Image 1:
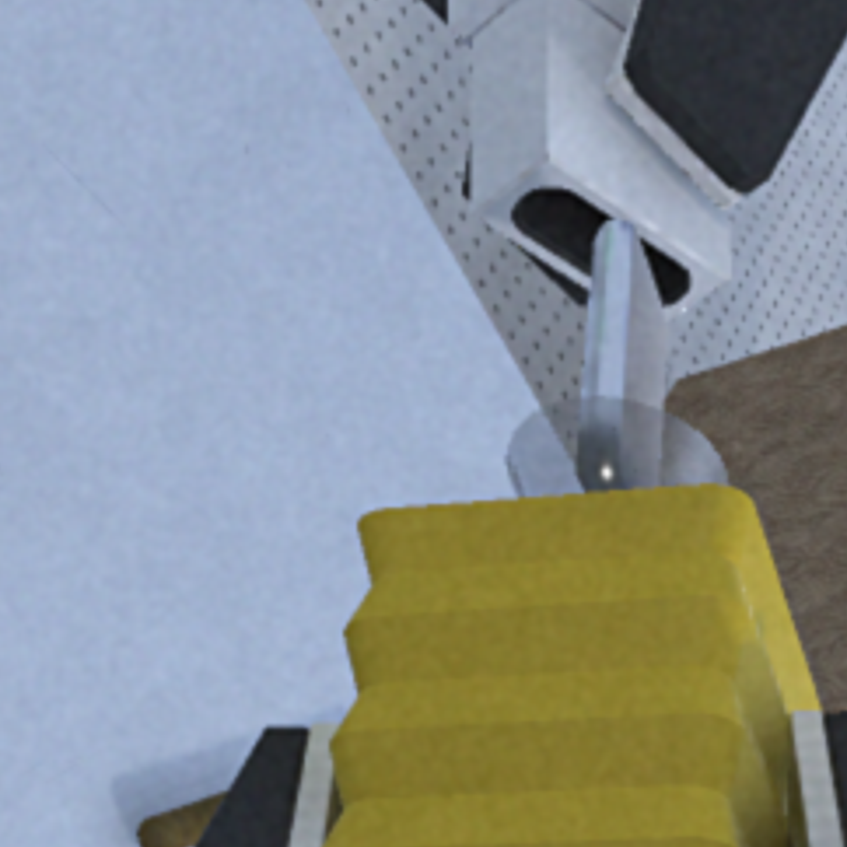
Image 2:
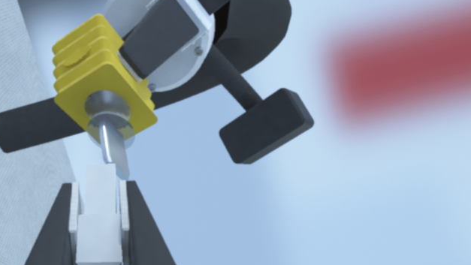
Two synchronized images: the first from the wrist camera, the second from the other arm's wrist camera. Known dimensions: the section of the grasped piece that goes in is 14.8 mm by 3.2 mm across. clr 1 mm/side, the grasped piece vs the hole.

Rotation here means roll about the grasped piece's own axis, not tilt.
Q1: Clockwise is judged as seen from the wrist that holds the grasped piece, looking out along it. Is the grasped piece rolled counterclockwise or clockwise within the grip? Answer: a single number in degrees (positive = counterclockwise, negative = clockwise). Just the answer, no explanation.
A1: 13

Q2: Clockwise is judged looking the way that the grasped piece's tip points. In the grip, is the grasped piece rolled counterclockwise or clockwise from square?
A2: counterclockwise

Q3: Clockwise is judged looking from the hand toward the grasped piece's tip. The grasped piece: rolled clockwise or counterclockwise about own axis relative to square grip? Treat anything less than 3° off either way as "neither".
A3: counterclockwise

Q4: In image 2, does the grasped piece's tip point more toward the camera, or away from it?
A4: toward

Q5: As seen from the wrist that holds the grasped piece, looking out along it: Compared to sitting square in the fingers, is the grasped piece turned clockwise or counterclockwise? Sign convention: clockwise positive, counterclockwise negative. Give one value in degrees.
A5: -13
